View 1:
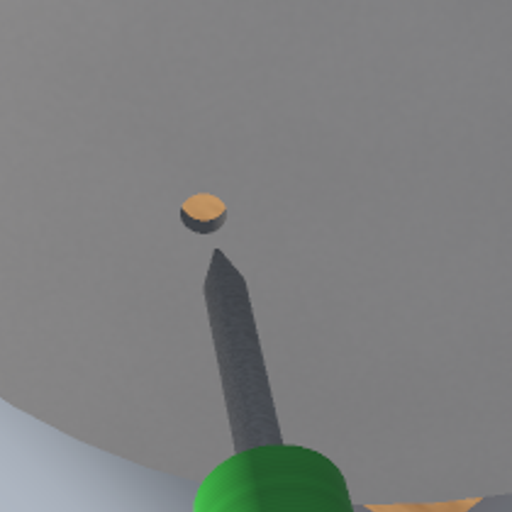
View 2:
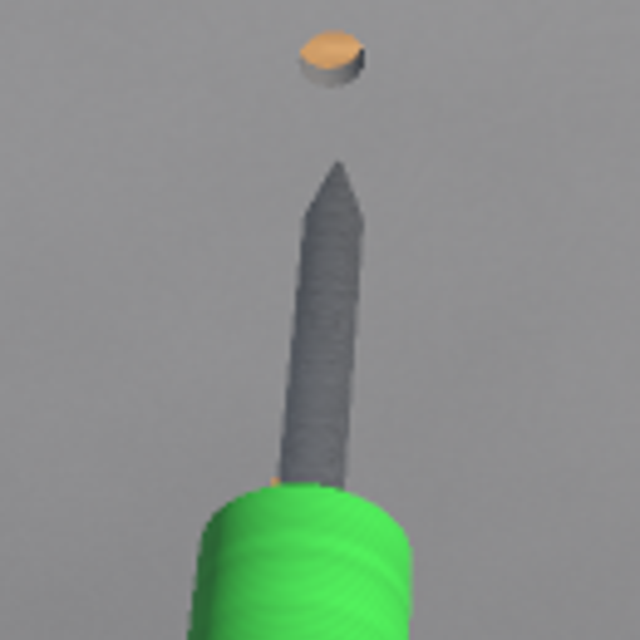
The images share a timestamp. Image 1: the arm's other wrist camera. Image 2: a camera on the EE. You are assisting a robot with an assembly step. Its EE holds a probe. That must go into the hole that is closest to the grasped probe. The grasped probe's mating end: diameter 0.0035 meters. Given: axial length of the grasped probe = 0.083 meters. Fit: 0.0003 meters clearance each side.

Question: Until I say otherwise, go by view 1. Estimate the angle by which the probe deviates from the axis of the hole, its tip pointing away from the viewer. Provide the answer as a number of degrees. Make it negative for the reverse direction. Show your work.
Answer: If it were straight, the probe would be seen about 33° from end-on
It's seen about 35° from end-on
Its tail end leans 35 - 33 = 2° away from the viewer, so its tip points toward the viewer
So: -2
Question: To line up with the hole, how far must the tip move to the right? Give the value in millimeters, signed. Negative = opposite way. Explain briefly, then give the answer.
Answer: Tip at (216, 250), hole at (203, 213)
Gap along the axis ≈ 8.3 mm
Pushed straight in, it lands at (217, 198)
Its miss has a component of 13.4 px to the right
Scale that way ≈ 11.36 px/mm
Offset = 13.4 / 11.36 = 1.2 mm
So: -1.2
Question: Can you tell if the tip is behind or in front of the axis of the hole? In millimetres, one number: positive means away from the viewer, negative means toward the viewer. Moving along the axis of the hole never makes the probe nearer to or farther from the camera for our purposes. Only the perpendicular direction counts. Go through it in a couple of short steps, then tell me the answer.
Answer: View 1: tip at (216, 250), hole at (203, 213)
View 2: tip at (338, 164), hole at (332, 59)
Let g be the gap along the axis, d the offset away from view 1's camera, and s the offset to the right in view 1
s ≈ 1.2 mm
In view 1 it looks 3.1 mm out along the axis: 0.53 g + 0.85 d - 0.01 s = 3.1
In view 2 it looks 6.2 mm out along the axis: 0.55 g - 0.73 d + 0.4 s = 6.2
Solving: g = 8.3 mm, d = -1.5 mm
So: -1.5
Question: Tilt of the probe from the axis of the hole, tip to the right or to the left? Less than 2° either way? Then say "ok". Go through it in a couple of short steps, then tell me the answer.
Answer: Tip at (216, 250)
30 mm back along its center line: (268, 491)
If it were straight, that would be at (214, 487)
The difference has a component of 53.8 px to the right
At about 14.37 px/mm, that's 53.8 / 14.37 = 3.7 mm
Its tail end leans asin(3.7 / 30) = 7° that way, so its tip points to the left
So: left
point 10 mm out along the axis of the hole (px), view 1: (202, 277)
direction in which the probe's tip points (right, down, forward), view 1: [-0.13, -0.63, 0.76]
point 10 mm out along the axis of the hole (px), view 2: (341, 153)
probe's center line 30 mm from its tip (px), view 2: (306, 538)
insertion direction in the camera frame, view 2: [0.02, -0.68, 0.73]
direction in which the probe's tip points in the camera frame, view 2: [0.13, -0.72, 0.68]
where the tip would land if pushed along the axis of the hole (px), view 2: (330, 86)
